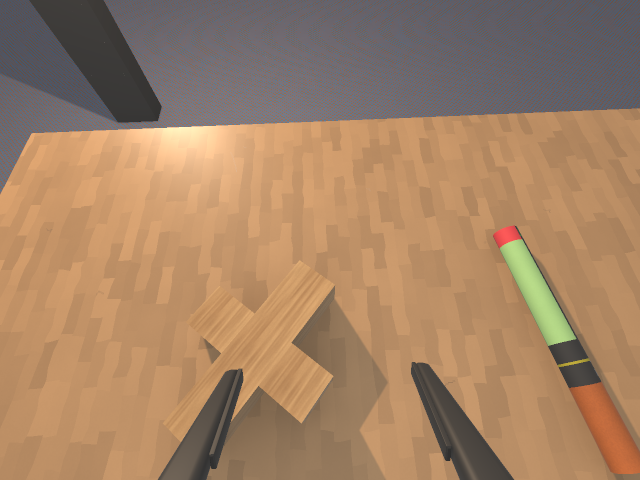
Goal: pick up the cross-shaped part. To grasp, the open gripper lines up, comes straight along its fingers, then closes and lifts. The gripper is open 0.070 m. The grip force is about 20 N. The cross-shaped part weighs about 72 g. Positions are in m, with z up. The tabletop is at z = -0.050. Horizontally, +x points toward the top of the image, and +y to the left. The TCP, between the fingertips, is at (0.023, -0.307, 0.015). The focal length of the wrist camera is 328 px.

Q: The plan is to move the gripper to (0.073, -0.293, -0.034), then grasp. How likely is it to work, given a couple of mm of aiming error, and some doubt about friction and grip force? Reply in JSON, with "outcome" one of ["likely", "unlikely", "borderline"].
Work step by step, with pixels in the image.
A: Open fingertips: (247, 295) and (360, 291)
Their height above the table: 0.016 m
Way in: a finger hits the cross-shaped part at (240, 313).
Answer: {"outcome": "unlikely"}
